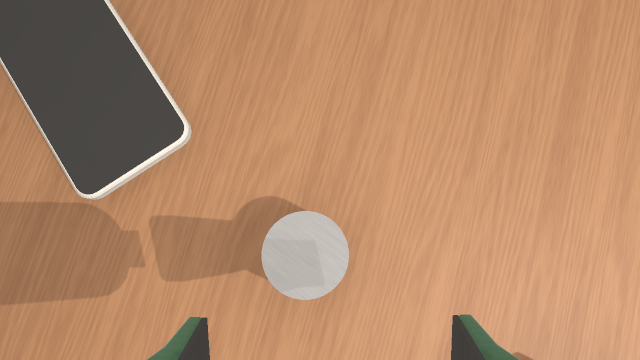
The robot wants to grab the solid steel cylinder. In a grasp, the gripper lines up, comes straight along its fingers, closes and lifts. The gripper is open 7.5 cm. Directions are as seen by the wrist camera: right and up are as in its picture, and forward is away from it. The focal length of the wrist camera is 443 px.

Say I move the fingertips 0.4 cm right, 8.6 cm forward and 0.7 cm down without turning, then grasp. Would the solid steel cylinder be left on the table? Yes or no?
Yes

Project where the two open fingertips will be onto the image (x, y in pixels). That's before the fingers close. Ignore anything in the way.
[260, 294] and [409, 293]

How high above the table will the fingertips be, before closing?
1.3 cm

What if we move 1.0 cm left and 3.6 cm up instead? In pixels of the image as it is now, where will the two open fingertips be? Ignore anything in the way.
[175, 228] and [417, 225]

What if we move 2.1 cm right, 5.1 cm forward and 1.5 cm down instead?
[287, 334] and [464, 333]

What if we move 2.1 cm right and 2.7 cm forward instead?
[284, 316] and [486, 314]

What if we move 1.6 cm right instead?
[262, 343] and [504, 341]
